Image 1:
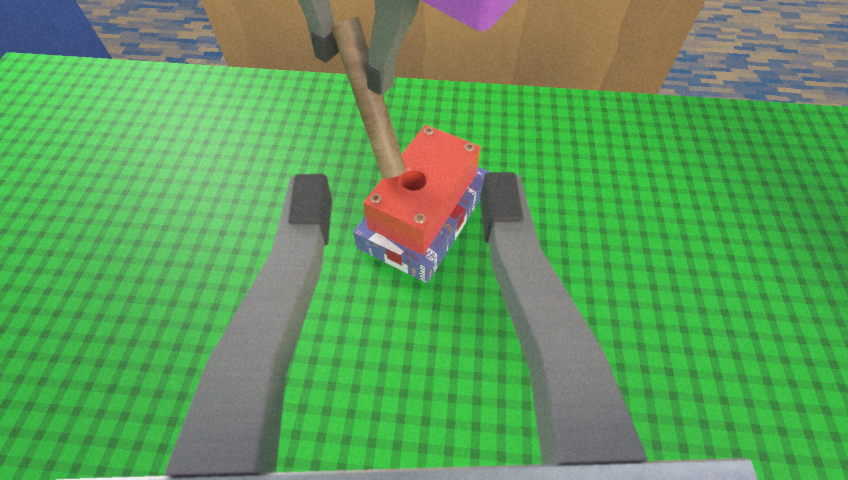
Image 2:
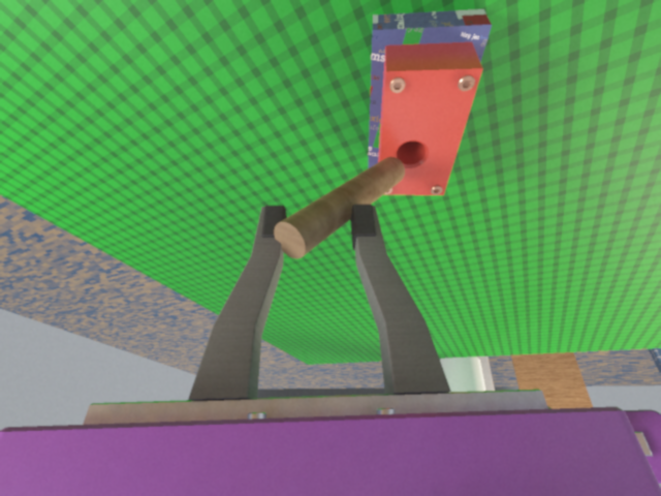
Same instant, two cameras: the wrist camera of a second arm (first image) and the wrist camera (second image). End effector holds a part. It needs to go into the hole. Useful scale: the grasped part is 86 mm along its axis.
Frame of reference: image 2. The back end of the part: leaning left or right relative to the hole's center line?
left
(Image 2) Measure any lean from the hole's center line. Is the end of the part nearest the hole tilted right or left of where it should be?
right
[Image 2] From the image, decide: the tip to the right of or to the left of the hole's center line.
left
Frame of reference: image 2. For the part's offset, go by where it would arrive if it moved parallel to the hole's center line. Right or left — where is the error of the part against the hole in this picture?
Left
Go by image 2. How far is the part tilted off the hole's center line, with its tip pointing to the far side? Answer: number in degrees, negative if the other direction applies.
24.5
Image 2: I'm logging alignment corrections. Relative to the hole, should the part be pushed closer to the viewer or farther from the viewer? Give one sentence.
It should be pushed closer to the viewer.
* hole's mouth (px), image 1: (413, 178)
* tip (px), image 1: (393, 173)
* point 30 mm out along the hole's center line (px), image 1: (412, 143)
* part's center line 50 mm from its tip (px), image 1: (366, 90)
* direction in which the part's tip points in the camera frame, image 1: [0.27, 0.87, 0.41]
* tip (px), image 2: (391, 170)
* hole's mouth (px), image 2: (410, 154)
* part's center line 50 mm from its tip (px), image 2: (342, 204)
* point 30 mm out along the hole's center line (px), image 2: (414, 193)
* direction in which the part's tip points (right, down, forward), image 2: [0.58, -0.47, 0.66]
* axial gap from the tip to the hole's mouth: 6 mm
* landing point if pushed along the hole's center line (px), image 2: (391, 164)
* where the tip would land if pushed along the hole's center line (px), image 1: (394, 179)
